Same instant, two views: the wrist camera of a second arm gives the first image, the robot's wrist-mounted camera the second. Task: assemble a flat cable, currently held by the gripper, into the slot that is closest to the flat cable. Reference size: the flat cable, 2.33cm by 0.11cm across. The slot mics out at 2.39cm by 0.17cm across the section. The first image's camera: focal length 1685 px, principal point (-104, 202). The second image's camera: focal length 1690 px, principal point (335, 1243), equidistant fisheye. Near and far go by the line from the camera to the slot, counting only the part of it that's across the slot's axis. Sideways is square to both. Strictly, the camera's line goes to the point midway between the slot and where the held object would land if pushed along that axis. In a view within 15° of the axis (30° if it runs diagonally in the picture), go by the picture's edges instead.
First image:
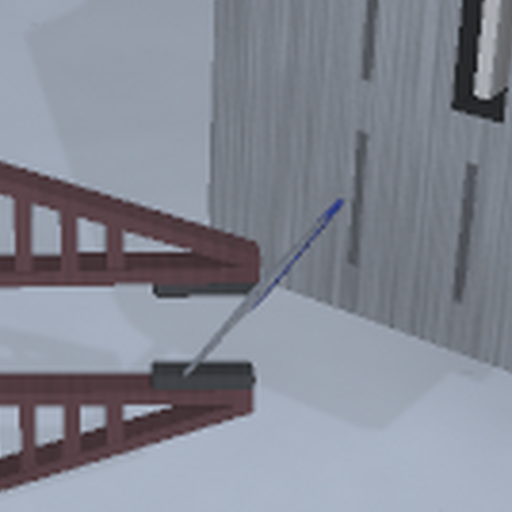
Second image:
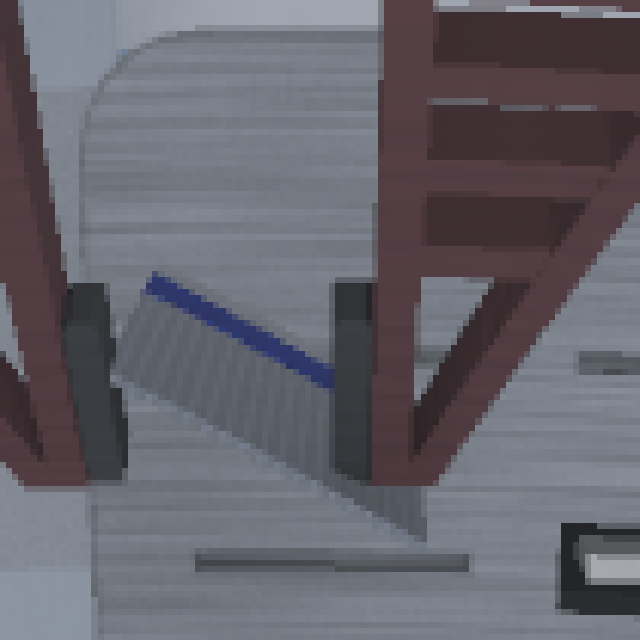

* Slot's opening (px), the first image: (356, 200)
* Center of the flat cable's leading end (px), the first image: (312, 237)
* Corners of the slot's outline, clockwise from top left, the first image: (356, 131), (366, 134), (356, 267), (346, 264)
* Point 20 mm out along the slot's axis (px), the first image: (286, 248)
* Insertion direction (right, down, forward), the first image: [0.70, -0.36, 0.62]
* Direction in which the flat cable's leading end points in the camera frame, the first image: [0.58, -0.40, 0.71]
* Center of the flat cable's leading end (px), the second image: (284, 336)
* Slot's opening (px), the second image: (333, 354)
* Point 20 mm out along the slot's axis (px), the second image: (330, 381)
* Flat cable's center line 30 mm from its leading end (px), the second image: (268, 448)
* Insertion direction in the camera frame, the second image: [0.01, -0.58, 0.81]
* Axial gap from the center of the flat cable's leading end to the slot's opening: 0.87 cm
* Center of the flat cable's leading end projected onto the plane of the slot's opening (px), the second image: (288, 327)
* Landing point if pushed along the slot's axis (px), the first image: (341, 217)
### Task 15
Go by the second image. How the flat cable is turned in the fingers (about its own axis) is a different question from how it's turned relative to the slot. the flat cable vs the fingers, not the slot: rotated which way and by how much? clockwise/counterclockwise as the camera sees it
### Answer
clockwise, 31°
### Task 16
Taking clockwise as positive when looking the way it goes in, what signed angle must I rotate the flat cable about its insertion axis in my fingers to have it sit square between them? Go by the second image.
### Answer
-31°
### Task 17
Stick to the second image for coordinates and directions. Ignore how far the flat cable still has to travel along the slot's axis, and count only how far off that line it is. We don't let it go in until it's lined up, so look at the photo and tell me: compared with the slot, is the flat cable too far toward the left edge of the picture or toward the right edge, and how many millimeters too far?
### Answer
Toward the left edge, 3.7 mm
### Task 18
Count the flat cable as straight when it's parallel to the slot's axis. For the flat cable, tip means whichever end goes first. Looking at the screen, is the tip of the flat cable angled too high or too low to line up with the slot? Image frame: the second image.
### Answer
Too high
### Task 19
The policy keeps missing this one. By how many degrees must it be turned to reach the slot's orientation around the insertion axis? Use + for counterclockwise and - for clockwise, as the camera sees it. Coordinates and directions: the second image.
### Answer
31°
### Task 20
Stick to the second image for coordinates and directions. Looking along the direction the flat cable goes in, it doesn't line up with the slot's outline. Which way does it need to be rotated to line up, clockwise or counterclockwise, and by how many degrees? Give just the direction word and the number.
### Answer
counterclockwise 31
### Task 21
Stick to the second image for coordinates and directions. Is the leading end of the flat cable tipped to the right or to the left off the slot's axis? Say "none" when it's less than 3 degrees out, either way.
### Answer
none
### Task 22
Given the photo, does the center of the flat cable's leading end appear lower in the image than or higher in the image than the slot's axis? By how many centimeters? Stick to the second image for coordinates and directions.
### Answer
Higher, 0.24 cm
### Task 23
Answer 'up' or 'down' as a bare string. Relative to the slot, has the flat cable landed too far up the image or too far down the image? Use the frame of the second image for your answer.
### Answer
up
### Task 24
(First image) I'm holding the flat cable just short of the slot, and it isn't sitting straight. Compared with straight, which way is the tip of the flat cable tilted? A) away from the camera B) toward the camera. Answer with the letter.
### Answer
A
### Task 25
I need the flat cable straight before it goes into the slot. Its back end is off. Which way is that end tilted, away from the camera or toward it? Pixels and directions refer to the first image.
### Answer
Toward the camera.
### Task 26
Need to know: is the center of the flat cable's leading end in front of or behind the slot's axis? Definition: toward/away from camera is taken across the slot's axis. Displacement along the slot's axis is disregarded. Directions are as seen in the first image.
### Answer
Behind
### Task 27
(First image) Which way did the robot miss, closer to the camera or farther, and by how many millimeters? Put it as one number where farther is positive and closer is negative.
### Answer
+4.4 mm
